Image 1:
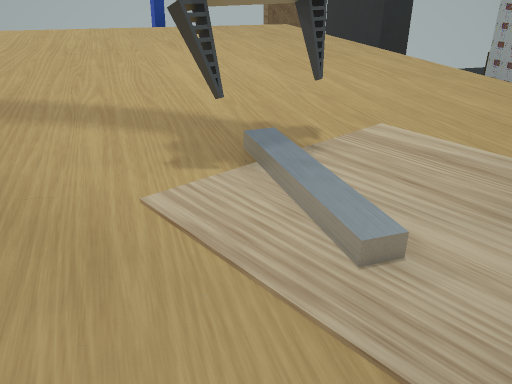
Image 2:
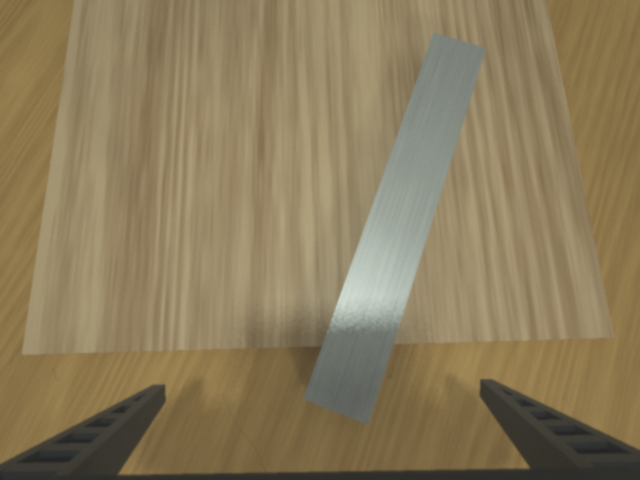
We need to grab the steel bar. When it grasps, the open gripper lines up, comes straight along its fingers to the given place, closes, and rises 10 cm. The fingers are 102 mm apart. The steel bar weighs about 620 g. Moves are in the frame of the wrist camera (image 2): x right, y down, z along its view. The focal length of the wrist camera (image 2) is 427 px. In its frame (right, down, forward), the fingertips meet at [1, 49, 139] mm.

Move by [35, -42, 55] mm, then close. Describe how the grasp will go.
It swings in the fingers, since they grip too far from its center of mass.
